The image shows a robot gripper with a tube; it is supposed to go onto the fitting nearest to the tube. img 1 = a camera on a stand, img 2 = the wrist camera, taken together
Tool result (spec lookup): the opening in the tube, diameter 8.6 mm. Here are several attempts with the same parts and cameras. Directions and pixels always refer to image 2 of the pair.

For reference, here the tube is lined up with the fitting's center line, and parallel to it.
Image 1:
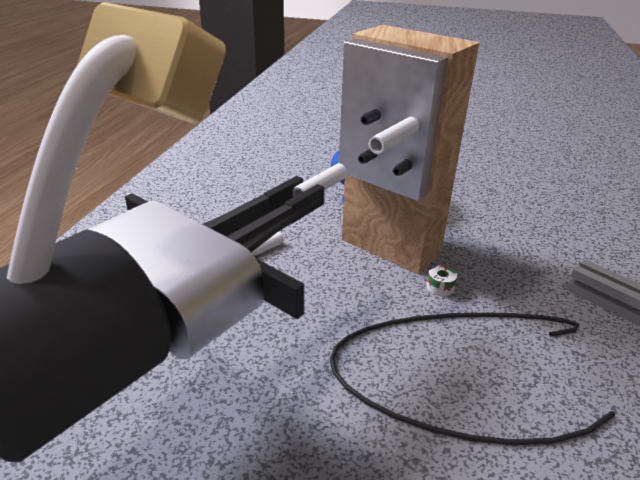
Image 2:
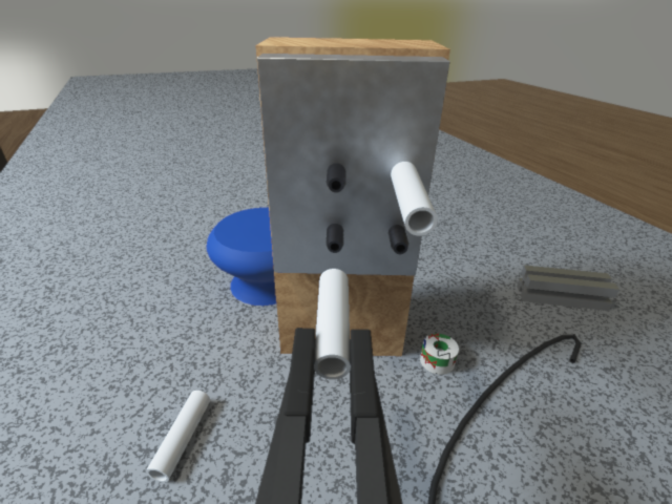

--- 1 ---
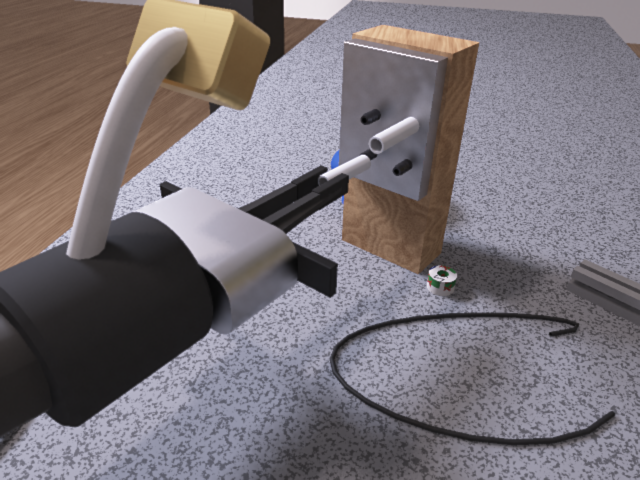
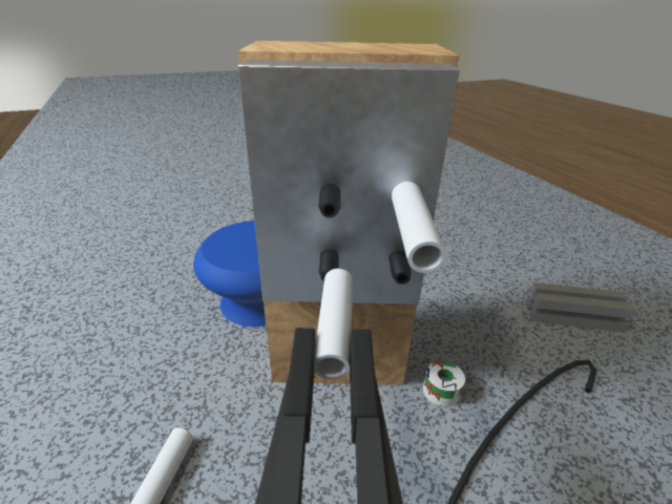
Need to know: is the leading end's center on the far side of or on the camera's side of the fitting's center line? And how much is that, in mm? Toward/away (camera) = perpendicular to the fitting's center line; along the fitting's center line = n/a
0.3 mm to the far side

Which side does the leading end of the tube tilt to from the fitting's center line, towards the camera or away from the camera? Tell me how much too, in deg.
0°

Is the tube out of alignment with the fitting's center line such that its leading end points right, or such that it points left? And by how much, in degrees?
3° right

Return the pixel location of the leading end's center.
x=338, y=280

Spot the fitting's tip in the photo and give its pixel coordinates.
x=328, y=276

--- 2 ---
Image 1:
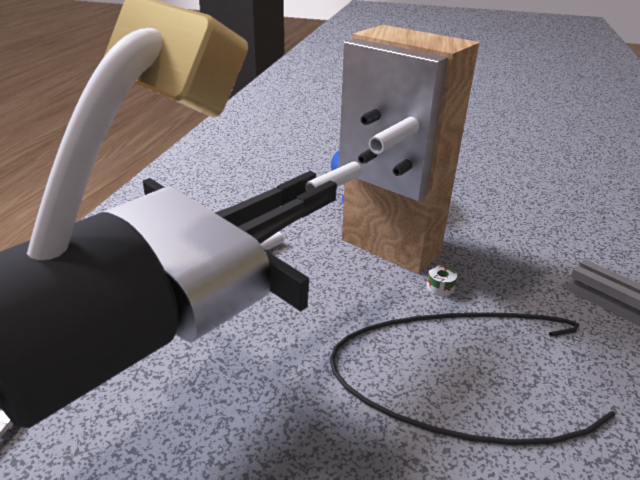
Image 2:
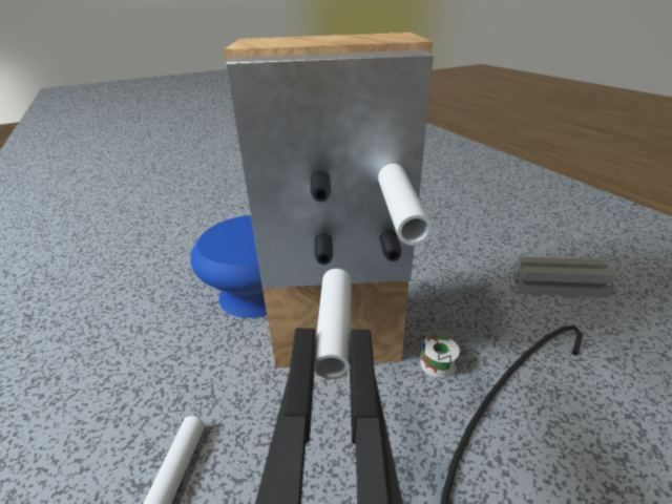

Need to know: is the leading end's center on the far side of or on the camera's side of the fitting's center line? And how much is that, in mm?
1.2 mm to the far side

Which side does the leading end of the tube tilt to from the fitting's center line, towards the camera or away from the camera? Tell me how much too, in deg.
1° away

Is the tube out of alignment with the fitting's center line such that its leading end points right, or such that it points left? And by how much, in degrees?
5° right

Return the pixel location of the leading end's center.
x=337, y=279

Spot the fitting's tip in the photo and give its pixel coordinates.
x=324, y=258
